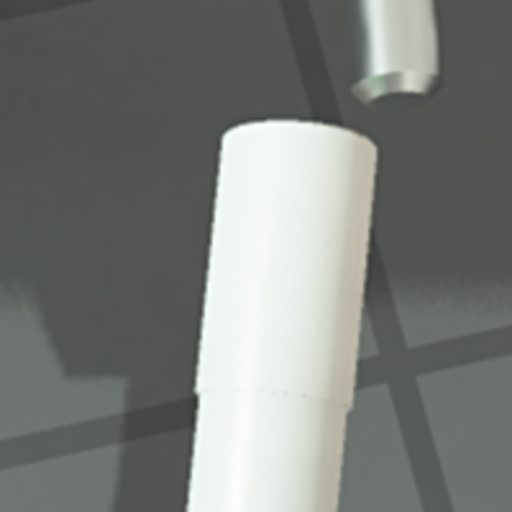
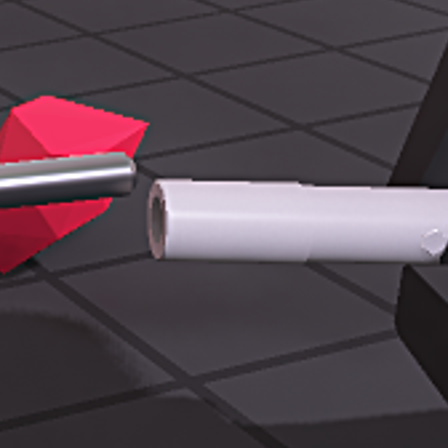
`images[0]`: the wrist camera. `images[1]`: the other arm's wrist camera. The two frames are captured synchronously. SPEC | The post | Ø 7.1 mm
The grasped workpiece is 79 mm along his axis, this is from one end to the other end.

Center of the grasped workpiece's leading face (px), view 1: [299, 142]
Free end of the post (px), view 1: [398, 101]
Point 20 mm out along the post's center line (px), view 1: [413, 350]
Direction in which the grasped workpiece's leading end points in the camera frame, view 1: [0.12, -0.99, 0.12]
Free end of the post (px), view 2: [131, 172]
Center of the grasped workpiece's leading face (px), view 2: [156, 220]
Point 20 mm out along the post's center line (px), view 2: [255, 160]
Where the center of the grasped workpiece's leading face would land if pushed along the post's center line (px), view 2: [148, 221]
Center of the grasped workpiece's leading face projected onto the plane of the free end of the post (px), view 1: [298, 126]
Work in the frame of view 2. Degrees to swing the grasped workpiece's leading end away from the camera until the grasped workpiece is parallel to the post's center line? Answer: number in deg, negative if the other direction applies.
-5
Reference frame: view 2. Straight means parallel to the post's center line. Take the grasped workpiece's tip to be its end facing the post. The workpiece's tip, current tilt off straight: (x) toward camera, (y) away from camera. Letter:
y
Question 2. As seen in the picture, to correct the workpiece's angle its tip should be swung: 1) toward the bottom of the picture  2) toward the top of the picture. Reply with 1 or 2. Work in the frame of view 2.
1
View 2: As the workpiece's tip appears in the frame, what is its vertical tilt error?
Tip tilted up
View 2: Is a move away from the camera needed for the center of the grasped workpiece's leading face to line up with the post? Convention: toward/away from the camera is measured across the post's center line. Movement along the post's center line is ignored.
Yes
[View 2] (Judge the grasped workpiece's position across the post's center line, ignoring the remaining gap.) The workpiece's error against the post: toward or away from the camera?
Toward
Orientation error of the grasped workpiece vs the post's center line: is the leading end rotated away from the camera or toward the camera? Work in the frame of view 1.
Toward
